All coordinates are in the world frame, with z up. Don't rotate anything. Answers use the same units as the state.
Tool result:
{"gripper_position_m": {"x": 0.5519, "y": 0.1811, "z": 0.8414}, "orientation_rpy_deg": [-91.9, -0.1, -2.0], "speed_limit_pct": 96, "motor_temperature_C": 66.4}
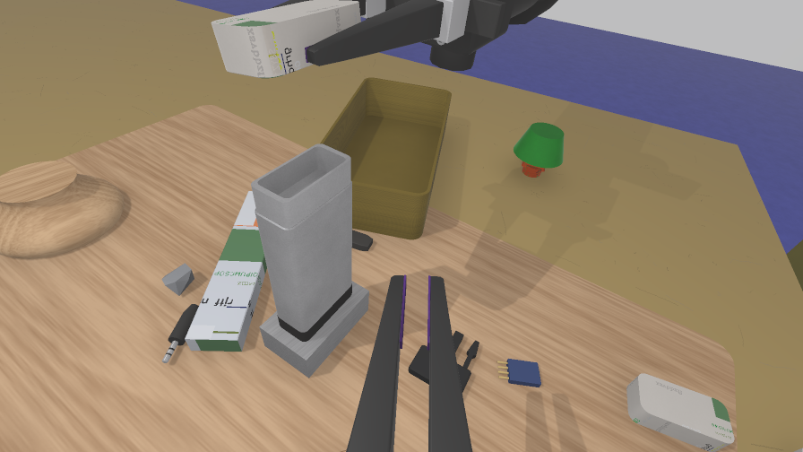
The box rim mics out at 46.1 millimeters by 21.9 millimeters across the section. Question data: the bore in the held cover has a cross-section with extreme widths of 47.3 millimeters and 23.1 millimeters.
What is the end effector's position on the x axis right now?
0.5519 m

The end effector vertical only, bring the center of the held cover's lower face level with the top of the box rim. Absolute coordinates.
{"x": 0.5519, "y": 0.1811, "z": 0.7910}
